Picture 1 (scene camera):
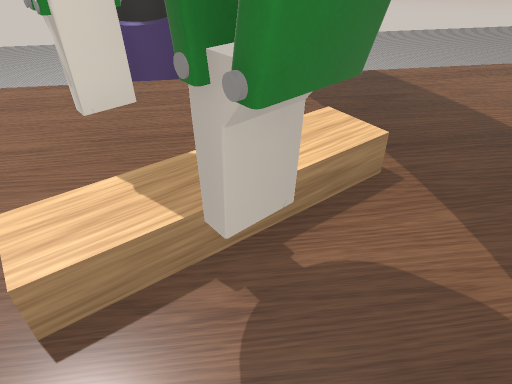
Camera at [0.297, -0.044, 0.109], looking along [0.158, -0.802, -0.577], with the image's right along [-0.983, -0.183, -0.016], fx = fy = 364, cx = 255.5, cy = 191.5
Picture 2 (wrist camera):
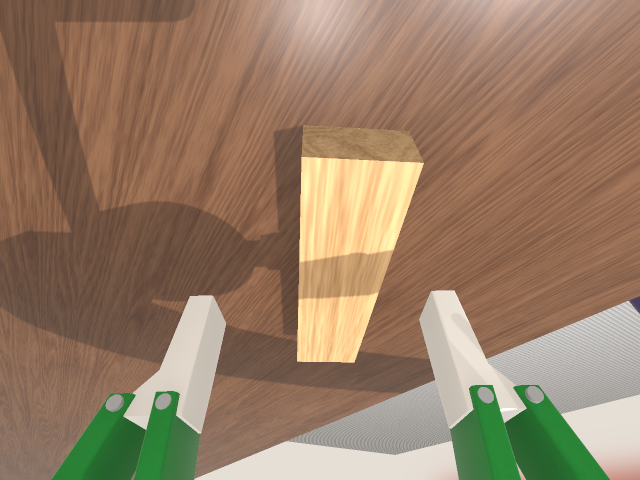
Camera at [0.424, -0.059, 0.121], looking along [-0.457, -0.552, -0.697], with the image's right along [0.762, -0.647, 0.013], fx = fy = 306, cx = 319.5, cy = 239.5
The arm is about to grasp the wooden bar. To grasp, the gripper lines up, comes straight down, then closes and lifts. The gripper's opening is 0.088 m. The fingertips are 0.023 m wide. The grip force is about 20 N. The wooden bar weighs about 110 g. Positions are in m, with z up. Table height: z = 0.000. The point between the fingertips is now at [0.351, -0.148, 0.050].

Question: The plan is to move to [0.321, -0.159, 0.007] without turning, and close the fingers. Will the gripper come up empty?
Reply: Yes.

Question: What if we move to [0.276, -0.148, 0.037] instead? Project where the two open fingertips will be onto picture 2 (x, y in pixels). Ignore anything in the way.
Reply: [145, 336] and [299, 333]
